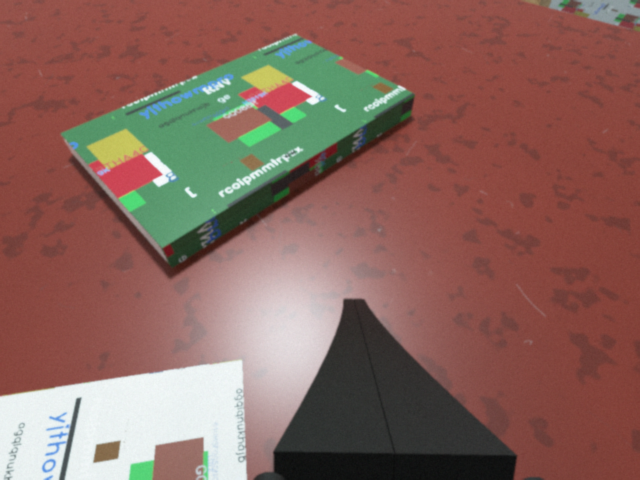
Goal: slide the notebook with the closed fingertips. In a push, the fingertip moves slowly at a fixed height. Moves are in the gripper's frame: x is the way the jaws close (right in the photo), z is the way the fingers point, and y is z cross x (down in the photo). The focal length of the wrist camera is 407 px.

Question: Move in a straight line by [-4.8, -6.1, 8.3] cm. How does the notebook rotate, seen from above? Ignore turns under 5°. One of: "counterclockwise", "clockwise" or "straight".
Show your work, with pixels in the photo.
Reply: The push goes from [353, 306] to [252, 129].
In the photo, it goes mostly up.
The center of mass is at [248, 123].
The push's line passes through the center of mass.
Pushing up, through the center of mass, slides it with almost no turn.
Answer: straight

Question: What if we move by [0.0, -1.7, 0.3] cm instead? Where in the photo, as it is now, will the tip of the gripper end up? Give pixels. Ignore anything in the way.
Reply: [353, 257]

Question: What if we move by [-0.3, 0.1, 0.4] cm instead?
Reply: [344, 303]

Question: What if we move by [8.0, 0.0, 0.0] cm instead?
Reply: [582, 309]
